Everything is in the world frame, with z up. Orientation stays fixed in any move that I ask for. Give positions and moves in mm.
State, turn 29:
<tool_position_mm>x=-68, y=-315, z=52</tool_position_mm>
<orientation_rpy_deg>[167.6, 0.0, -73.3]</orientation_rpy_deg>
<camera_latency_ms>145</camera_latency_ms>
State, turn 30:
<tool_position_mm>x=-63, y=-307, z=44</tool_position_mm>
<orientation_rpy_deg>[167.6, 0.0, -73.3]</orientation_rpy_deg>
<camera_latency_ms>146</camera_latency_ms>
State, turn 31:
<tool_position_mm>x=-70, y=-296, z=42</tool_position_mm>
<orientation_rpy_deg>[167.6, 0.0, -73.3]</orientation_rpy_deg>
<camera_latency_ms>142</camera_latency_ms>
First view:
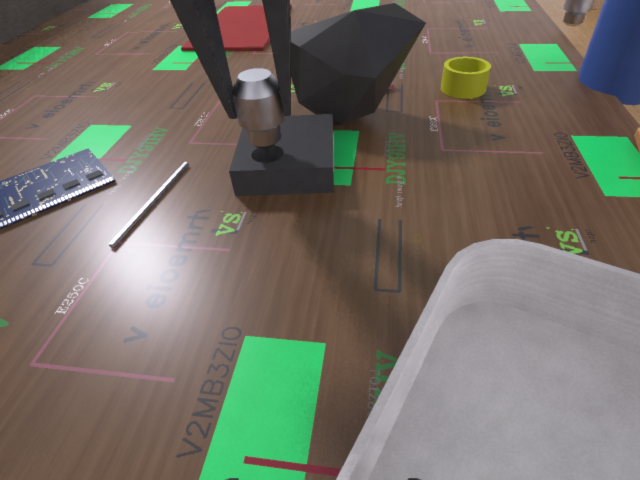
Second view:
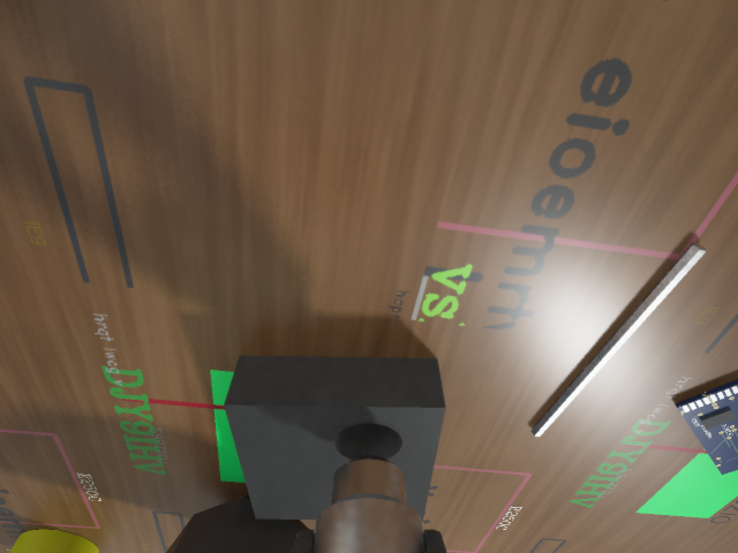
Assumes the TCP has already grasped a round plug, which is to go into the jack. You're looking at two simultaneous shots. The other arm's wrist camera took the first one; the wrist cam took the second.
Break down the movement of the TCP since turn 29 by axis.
x=-2, y=19, z=-10
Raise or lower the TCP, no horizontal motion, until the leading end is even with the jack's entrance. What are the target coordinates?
x=-70, y=-296, z=35
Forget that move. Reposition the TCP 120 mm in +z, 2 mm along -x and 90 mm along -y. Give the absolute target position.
x=-72, y=-386, z=162
